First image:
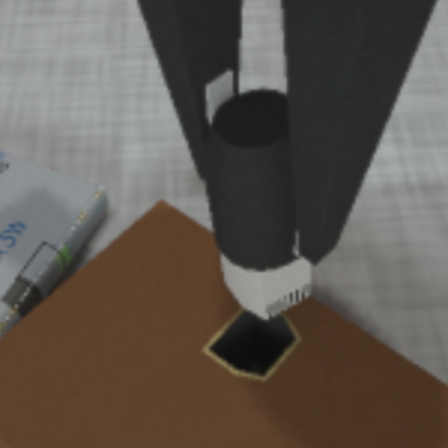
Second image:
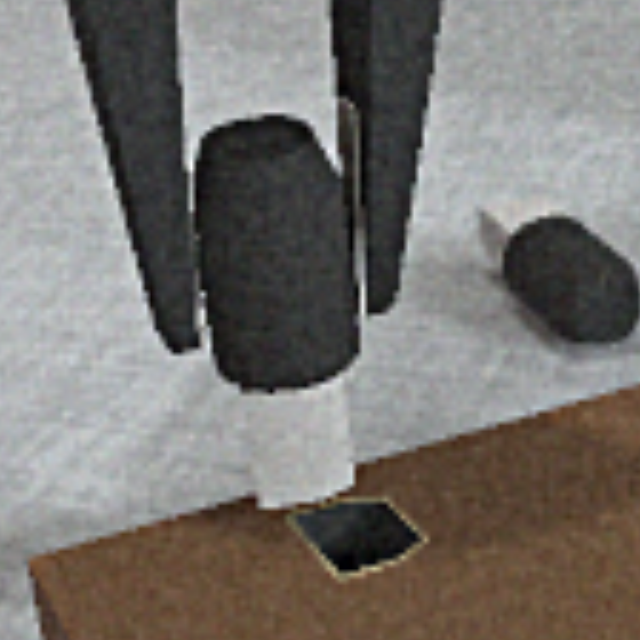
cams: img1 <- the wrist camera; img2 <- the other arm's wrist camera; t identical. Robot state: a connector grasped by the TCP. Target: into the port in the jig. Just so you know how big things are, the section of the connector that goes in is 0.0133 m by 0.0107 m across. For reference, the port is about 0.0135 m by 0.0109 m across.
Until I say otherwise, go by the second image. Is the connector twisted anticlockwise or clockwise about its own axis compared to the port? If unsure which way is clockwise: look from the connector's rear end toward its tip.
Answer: Clockwise

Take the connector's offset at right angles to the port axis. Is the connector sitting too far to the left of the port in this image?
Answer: Yes

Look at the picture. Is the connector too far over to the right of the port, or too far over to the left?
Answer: left

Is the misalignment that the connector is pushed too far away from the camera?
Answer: Yes

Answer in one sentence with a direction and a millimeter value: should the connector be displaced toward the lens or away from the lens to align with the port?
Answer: It should be displaced 6.3 mm toward the lens.

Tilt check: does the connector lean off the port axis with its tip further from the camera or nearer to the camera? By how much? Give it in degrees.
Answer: Further, 4°

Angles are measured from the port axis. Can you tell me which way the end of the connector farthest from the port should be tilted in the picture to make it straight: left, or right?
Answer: Right

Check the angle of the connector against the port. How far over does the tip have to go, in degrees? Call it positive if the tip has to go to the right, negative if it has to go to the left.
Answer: -4°
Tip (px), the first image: (272, 286)
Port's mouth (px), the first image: (255, 340)
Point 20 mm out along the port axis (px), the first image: (258, 274)
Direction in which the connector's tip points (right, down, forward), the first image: [0.07, 0.66, 0.75]
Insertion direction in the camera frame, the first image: [-0.02, 0.65, 0.76]
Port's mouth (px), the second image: (359, 532)
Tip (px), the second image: (304, 470)
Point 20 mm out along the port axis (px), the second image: (351, 372)
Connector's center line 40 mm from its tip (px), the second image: (256, 143)
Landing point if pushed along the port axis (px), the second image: (307, 505)
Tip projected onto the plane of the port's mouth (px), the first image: (271, 301)

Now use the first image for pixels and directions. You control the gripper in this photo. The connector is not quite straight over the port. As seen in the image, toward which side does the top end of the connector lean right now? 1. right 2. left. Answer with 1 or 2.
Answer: 2
